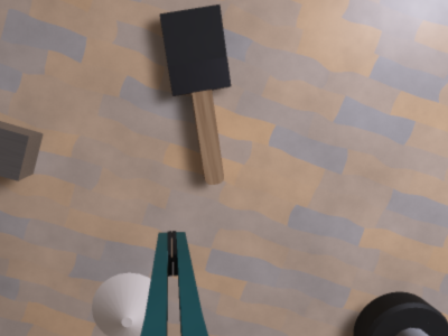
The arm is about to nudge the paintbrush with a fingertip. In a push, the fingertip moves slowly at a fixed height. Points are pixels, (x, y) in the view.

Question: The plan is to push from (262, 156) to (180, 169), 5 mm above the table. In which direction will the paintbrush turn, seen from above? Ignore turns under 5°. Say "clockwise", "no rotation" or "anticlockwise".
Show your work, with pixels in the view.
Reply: In the view, it goes mostly left.
The center of mass is at (199, 82).
The push's line passes below the center of mass.
Pushing left, below the center of mass, turns it clockwise.
Answer: clockwise
